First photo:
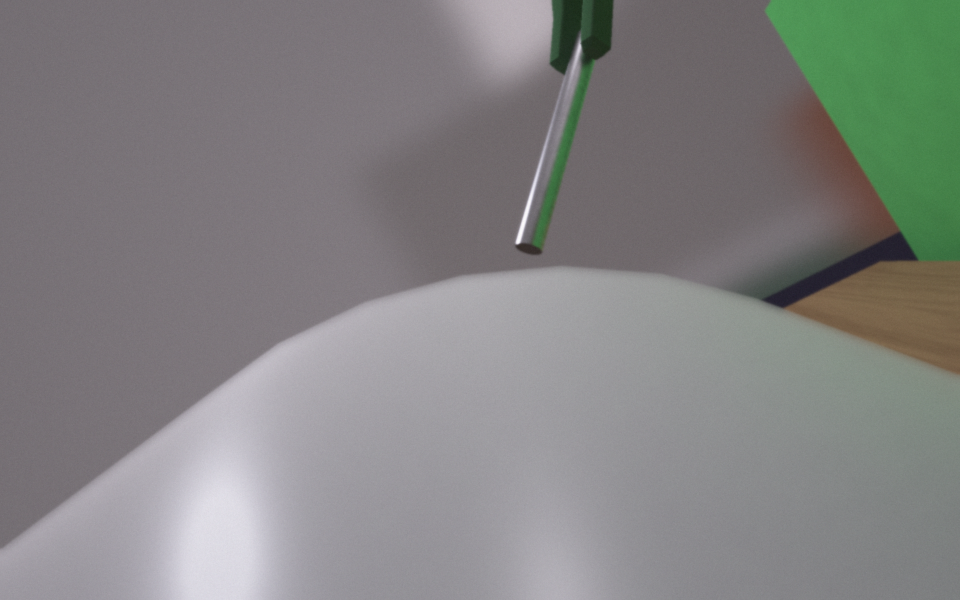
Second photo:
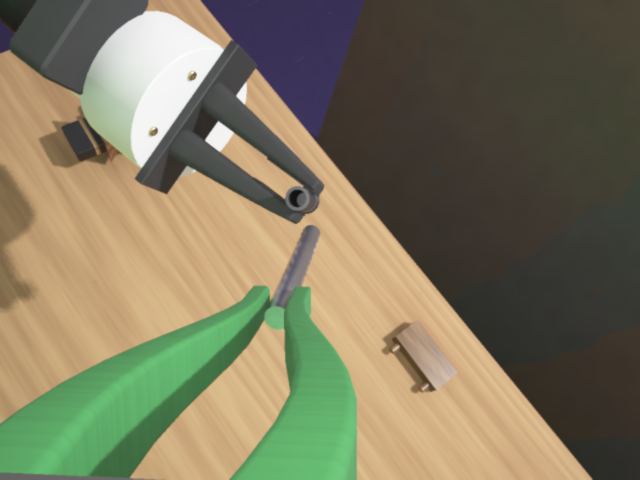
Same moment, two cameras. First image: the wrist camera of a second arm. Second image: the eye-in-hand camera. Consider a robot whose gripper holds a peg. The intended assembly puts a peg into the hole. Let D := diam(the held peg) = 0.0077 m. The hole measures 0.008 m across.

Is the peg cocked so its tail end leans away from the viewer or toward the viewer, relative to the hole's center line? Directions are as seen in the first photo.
away

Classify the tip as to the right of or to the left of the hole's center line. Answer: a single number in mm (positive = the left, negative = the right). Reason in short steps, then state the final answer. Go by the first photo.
Tip at (528, 249), hole at (502, 281)
Gap along the axis ≈ 11.5 mm
Pushed straight in, it lands at (528, 290)
Its miss has a component of 26.3 px to the right
Scale that way ≈ 3.86 px/mm
Offset = 26.3 / 3.86 = 6.8 mm
Answer: -6.8

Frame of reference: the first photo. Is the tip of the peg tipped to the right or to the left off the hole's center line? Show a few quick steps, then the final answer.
Tip at (528, 249)
50 mm back along its center line: (571, 99)
If it were straight, that would be at (527, 78)
The difference has a component of 45.2 px to the right
At about 3.42 px/mm, that's 45.2 / 3.42 = 13.2 mm
Its tail end leans asin(13.2 / 50) = 15° that way, so its tip points to the left
Answer: left

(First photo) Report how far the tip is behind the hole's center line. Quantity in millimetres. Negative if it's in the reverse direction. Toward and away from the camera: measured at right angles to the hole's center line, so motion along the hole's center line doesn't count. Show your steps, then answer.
Tip at (528, 249), hole at (502, 281)
Gap along the axis ≈ 11.5 mm
Pushed straight in, it lands at (528, 290)
Its miss has a component of 8.4 px away from the viewer
Scale that way ≈ 0.55 px/mm
Offset = 8.4 / 0.55 = 15.3 mm
Answer: 15.3

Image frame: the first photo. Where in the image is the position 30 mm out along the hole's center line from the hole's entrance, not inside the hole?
(502, 164)

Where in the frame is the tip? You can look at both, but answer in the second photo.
(311, 233)

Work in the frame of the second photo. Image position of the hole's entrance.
(297, 198)

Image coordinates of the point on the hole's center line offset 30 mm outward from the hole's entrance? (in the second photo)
(288, 196)

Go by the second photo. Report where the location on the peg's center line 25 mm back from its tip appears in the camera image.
(302, 256)

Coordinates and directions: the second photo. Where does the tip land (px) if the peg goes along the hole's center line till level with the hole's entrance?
(313, 232)
